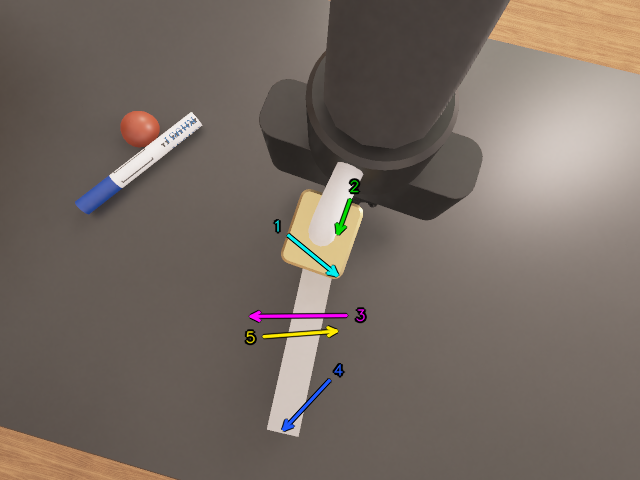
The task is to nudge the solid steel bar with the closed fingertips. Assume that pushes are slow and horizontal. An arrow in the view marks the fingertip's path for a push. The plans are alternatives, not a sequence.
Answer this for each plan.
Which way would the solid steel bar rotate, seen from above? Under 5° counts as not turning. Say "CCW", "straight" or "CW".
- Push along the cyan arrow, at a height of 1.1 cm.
CW
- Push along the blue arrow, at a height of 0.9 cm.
CW
